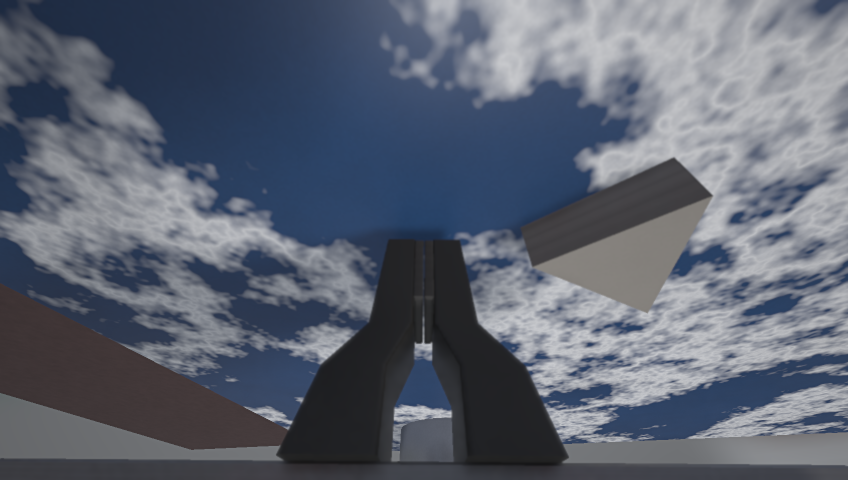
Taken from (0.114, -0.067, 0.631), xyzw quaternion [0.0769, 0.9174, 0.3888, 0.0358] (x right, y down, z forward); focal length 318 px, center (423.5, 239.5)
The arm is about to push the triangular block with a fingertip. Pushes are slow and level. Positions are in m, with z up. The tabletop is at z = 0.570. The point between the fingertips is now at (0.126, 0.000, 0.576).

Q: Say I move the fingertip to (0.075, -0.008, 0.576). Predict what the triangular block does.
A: It slides, and turns clockwise by about 45° (seen from above).

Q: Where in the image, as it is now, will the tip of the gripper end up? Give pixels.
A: (628, 225)

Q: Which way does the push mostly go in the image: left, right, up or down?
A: right

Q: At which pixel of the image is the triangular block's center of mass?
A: (614, 245)

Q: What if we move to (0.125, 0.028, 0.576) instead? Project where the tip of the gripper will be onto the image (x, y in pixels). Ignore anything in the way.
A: (439, 320)
